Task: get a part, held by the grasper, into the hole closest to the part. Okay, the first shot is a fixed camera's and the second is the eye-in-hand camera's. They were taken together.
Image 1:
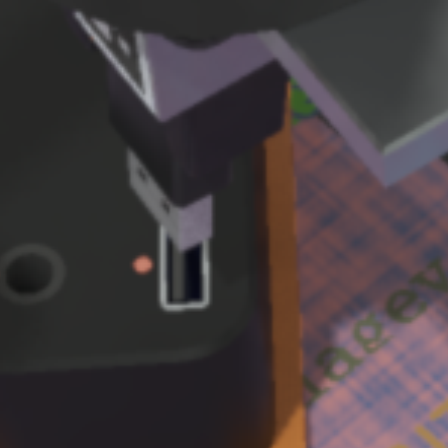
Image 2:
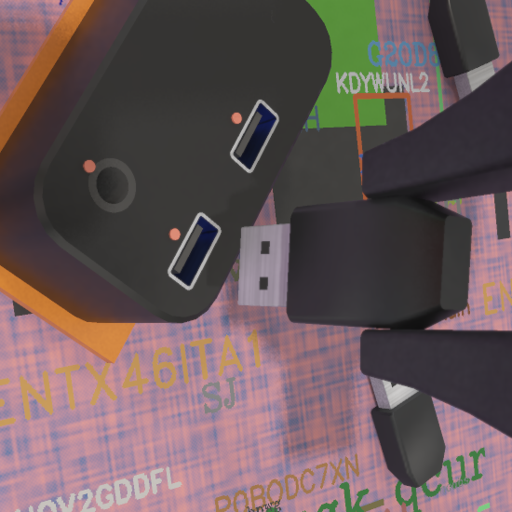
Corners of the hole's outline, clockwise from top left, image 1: (164,224), (202,221), (204,303), (166,305)
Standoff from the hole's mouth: 19 mm

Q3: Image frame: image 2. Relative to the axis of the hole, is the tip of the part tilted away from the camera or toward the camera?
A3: Toward

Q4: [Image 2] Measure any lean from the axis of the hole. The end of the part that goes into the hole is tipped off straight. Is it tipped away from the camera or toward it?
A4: toward
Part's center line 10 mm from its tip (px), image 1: (169,161)

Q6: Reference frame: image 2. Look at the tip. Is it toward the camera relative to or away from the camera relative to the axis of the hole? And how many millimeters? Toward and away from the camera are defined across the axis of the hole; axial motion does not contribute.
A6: 3 mm toward

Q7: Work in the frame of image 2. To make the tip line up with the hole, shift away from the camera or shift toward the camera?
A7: Away
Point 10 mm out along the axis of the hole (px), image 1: (176,218)
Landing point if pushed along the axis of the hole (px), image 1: (184,294)
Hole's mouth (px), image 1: (184,263)

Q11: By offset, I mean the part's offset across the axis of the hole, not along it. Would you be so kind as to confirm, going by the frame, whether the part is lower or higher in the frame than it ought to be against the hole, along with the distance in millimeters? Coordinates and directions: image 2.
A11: Lower, 4 mm

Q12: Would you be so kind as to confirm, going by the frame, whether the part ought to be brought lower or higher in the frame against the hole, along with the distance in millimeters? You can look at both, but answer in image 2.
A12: Higher, 4 mm
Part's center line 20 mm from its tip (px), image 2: (351,265)

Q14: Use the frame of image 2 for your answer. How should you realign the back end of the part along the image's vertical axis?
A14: Tilt it up
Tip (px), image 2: (249,266)
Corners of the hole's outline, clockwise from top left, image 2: (200,214), (218,230), (189,287), (169,272)

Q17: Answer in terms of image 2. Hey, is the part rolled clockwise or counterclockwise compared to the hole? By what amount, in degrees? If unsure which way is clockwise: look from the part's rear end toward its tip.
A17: 30.6° counterclockwise
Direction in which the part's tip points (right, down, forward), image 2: [-0.55, -0.06, 0.83]
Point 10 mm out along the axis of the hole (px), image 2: (229,246)
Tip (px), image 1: (170,209)
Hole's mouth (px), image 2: (194,251)

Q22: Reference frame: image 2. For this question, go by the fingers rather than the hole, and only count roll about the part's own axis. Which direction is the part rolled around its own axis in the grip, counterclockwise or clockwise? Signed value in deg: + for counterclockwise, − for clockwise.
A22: -0.4
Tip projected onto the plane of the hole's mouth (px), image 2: (183,273)
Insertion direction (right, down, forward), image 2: [-0.49, -0.02, 0.87]
